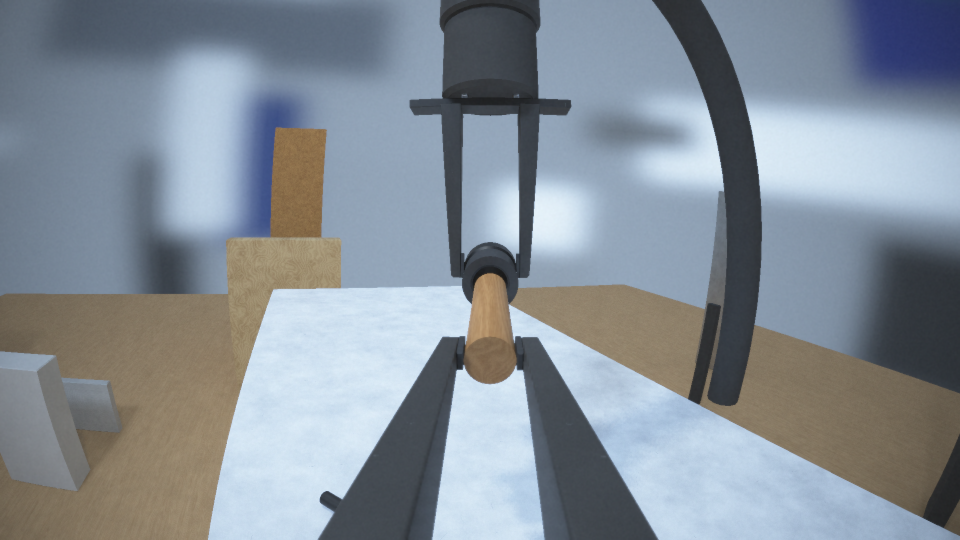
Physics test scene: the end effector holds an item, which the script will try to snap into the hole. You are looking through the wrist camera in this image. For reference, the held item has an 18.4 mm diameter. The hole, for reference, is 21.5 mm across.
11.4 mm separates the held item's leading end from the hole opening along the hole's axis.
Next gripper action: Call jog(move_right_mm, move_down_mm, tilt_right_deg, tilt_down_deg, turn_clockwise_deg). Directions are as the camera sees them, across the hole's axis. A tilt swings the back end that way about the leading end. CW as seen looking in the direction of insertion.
jog(0.0, 0.0, 0, 0, 0)
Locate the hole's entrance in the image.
x=490, y=284
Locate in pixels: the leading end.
x=490, y=288
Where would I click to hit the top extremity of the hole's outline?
x=490, y=266
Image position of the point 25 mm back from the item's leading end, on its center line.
x=490, y=301
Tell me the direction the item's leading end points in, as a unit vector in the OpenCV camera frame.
[0.02, -0.21, 0.98]
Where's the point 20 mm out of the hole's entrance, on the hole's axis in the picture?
x=490, y=292
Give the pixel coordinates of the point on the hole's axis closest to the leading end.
x=490, y=288
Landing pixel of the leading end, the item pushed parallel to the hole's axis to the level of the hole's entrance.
x=490, y=284
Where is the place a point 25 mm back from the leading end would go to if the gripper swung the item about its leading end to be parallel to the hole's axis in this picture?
x=490, y=301
